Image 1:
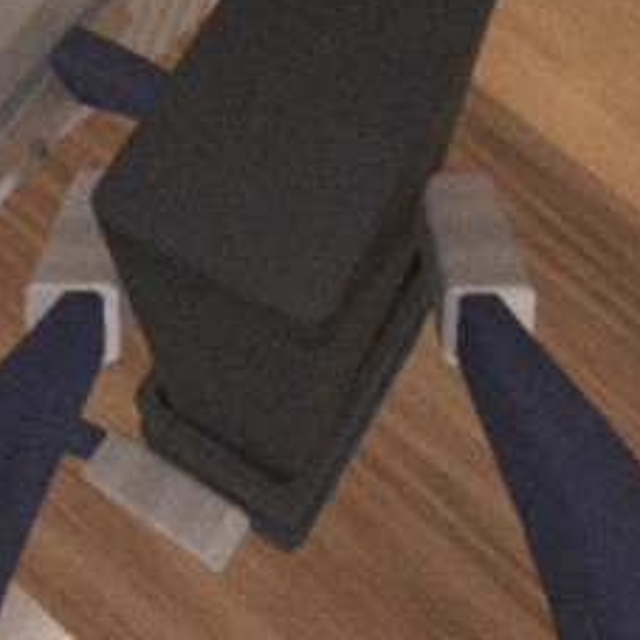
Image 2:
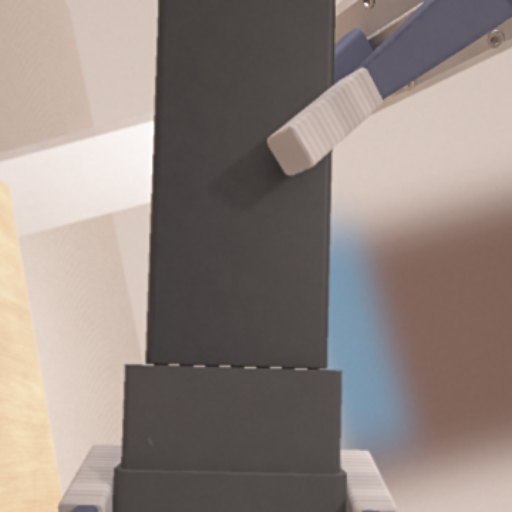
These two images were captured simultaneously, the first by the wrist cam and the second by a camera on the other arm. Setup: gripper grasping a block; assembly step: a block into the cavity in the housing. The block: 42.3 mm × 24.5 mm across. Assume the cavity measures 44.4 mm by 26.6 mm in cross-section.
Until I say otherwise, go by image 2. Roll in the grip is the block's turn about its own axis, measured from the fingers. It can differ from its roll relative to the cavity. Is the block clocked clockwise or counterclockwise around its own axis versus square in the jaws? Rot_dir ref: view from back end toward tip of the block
clockwise
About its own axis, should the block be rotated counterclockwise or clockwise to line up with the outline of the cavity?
clockwise
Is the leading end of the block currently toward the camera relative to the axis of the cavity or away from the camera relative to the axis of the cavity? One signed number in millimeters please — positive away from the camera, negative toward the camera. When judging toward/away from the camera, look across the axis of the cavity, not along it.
0.3
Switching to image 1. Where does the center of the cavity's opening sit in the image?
(295, 320)
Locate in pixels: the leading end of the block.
(297, 321)
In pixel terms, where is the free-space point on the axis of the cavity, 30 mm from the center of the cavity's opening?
(298, 264)
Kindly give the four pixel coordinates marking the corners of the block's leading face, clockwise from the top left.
(292, 179), (419, 243), (303, 485), (164, 406)
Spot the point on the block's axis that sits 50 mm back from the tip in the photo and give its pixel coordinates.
(302, 216)
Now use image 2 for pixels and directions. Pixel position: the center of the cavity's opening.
(234, 367)
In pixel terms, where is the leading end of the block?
(234, 366)
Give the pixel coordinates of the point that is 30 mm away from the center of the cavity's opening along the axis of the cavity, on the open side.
(237, 247)
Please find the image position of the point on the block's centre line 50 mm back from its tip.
(240, 168)
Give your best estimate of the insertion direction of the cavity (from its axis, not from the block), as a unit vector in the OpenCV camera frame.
[-0.03, 1.00, -0.04]
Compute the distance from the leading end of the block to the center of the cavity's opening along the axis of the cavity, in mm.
0.2 mm
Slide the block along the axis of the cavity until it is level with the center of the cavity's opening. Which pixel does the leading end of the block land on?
(234, 367)
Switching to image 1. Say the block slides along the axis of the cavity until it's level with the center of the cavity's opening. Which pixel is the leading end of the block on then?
(297, 321)
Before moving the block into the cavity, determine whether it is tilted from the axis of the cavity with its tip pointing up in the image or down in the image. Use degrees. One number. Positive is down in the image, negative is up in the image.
0
